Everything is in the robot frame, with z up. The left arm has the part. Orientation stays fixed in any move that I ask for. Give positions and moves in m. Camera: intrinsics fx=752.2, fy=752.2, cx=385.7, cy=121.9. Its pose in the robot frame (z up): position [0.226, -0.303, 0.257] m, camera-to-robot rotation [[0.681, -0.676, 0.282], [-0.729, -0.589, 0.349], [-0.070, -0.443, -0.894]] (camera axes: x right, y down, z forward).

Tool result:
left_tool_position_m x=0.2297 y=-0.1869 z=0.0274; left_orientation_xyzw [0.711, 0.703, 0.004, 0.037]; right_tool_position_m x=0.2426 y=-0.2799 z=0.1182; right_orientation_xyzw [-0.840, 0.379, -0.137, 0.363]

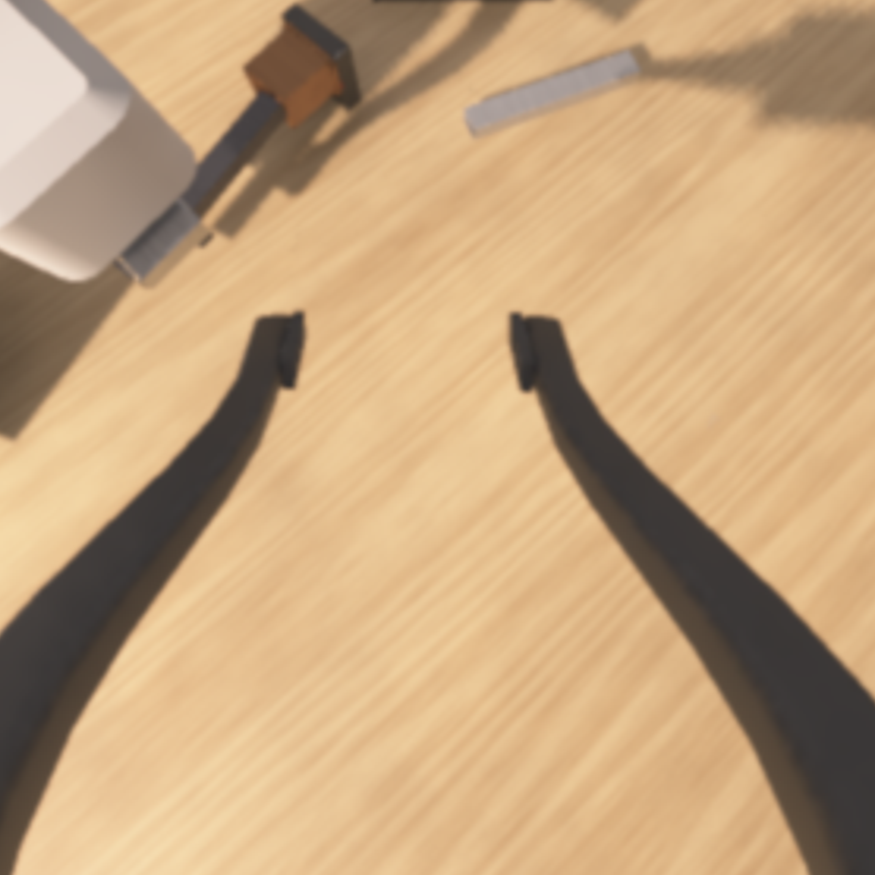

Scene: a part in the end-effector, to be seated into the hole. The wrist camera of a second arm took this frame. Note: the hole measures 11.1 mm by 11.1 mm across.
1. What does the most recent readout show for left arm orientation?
[0.711, 0.703, 0.004, 0.037]
